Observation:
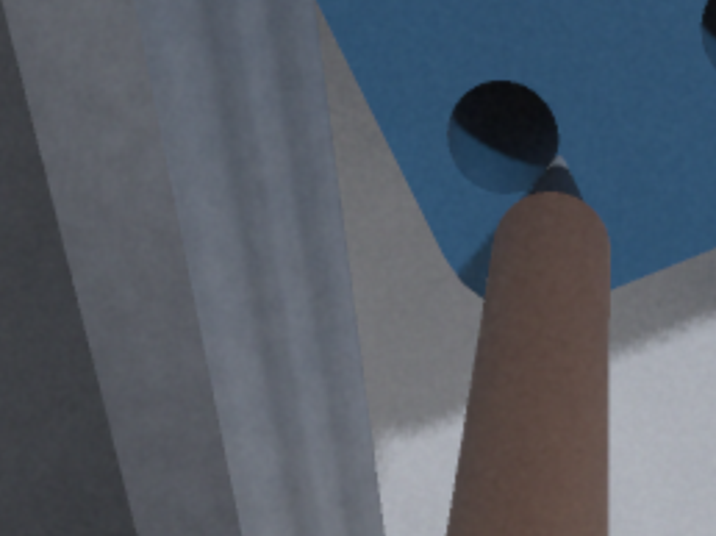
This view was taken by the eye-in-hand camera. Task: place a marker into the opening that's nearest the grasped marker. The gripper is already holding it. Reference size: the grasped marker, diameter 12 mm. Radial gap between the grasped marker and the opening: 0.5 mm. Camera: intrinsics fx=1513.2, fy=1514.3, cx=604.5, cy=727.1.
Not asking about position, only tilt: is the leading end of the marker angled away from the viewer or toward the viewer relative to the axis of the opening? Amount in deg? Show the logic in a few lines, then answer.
If it were straight, the marker would be seen about 19° from end-on
It's seen about 19° from end-on
Its rear end leans 19 - 19 = 0°
Answer: 0°
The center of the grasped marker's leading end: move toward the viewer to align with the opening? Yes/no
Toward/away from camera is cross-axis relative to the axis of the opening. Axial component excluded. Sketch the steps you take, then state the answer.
Leading end at [559, 161], opening at [503, 138]
Gap along the axis ≈ 1.6 mm
Pushed straight in, it lands at [559, 156]
Its miss has a component of 8.5 px away from the viewer
Scale that way ≈ 8.71 px/mm
Offset = 8.5 / 8.71 = 1.0 mm
Answer: yes
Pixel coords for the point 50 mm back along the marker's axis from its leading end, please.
[543, 350]
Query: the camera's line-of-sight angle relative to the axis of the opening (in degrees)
18°
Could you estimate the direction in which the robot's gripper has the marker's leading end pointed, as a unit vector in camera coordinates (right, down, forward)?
[0.01, -0.63, 0.78]
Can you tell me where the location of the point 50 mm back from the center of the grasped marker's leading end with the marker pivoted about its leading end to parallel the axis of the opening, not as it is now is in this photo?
[543, 350]
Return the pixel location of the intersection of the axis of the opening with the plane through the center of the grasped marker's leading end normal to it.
[502, 143]
